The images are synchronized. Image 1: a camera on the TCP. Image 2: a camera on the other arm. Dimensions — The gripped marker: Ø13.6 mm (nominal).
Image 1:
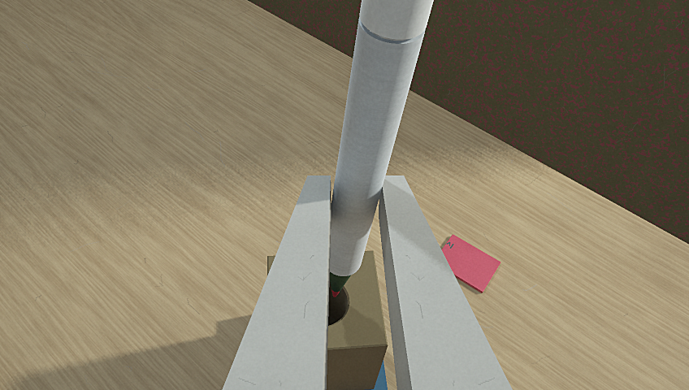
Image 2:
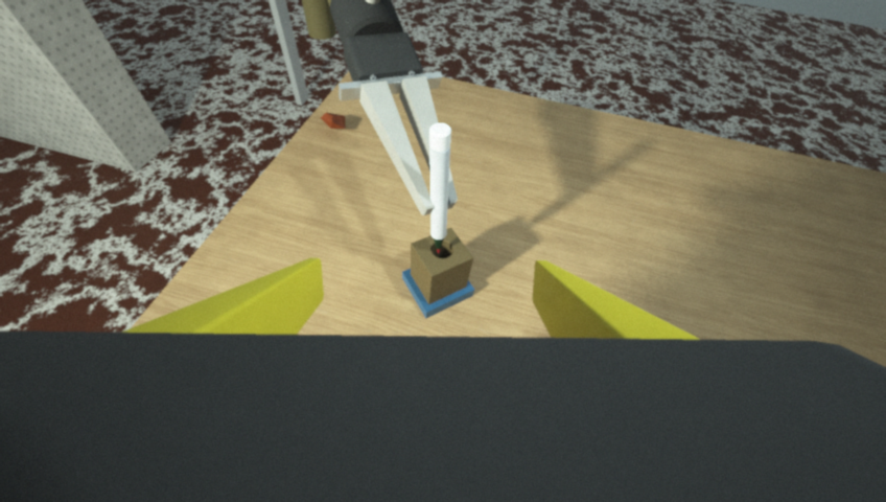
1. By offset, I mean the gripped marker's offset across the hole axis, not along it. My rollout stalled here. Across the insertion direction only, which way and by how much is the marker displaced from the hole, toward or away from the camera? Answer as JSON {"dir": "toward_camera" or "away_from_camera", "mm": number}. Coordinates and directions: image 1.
{"dir": "away_from_camera", "mm": 2.5}
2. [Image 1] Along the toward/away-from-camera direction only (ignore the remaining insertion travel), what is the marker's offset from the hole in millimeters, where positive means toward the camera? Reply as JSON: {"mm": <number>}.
{"mm": -2.5}
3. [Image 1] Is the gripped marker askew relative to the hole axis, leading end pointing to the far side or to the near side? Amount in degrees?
0 deg
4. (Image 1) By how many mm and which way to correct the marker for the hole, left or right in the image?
5.1 mm left
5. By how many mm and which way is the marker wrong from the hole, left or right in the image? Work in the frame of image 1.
5.1 mm right
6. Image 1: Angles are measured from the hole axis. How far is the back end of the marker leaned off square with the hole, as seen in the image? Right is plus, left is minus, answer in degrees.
3°
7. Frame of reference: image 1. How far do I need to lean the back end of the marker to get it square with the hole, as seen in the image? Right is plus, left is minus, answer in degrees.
-3°
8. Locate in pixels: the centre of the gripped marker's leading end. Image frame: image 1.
(334, 295)
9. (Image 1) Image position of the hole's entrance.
(321, 300)
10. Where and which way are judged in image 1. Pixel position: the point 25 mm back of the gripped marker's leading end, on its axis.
(341, 264)
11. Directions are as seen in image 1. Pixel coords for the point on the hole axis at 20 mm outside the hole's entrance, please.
(322, 276)
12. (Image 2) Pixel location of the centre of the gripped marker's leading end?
(438, 252)
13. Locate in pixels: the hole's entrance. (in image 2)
(442, 249)
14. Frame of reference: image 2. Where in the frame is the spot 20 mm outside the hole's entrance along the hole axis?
(444, 235)
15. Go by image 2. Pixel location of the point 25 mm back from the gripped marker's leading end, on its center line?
(438, 236)
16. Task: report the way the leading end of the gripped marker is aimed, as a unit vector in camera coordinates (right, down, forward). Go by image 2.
[-0.02, 0.57, 0.82]
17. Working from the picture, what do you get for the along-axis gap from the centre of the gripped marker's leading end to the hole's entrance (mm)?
0.2 mm
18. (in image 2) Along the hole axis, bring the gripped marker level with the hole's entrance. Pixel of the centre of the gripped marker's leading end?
(438, 252)
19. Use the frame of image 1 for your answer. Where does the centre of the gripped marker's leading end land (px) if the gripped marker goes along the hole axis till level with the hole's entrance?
(334, 295)
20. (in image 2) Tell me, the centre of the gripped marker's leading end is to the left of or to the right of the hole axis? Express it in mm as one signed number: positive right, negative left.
-3.3
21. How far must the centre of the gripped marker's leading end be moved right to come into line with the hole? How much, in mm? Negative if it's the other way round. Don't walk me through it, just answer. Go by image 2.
3.3
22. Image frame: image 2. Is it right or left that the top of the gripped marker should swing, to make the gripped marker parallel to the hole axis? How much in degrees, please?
right, 3 deg
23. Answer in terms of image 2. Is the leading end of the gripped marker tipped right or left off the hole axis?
right
